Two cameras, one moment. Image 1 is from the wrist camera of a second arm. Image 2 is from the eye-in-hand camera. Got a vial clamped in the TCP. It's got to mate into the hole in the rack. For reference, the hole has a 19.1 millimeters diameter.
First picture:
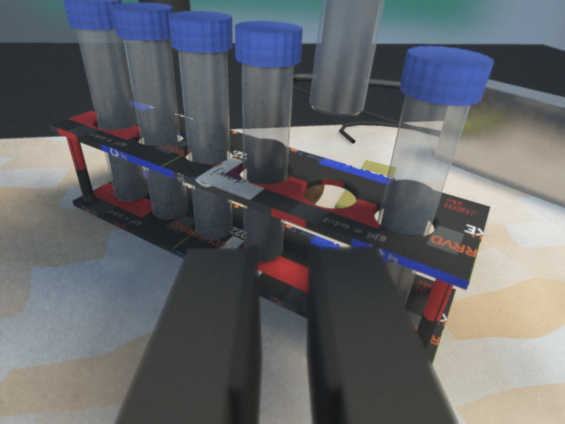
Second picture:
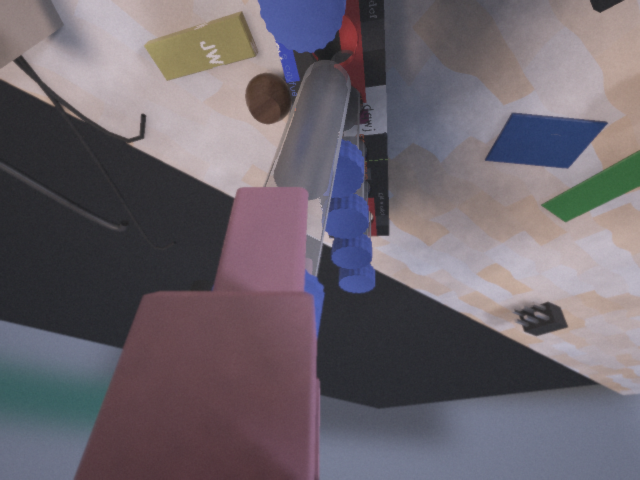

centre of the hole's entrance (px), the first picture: (329, 191)
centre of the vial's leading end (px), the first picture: (335, 108)
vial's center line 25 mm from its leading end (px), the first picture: (350, 16)
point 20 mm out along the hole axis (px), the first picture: (337, 137)
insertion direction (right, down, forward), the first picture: [-0.05, 0.82, 0.57]
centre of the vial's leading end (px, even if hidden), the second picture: (327, 84)
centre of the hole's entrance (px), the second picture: (332, 41)
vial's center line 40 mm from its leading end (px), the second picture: (306, 159)
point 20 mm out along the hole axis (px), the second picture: (329, 66)
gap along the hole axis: 28.8 mm
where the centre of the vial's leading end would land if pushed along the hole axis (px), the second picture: (332, 47)
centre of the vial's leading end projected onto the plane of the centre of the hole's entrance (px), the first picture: (325, 189)
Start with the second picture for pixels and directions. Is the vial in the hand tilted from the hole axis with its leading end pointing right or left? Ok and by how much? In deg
right, 4 deg
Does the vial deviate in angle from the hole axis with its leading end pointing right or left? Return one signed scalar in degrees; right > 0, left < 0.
4
